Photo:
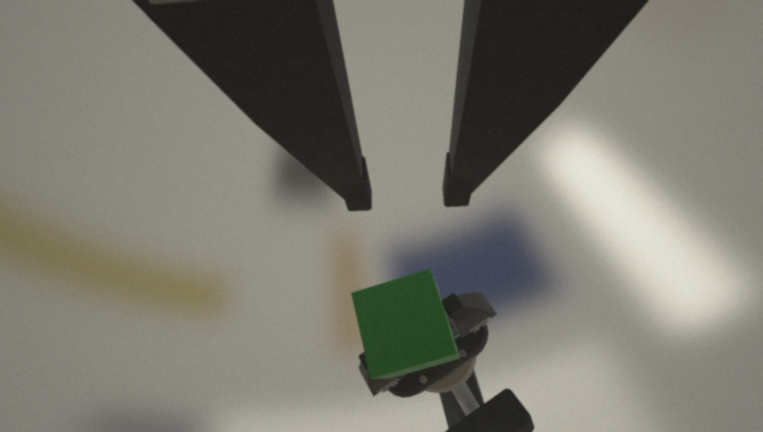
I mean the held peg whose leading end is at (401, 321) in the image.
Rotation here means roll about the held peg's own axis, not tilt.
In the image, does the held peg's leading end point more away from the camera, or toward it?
toward
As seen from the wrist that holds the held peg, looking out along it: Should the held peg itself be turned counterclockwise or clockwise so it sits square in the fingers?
clockwise
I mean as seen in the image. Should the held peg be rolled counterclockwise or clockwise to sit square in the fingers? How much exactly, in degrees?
counterclockwise, 16.7°
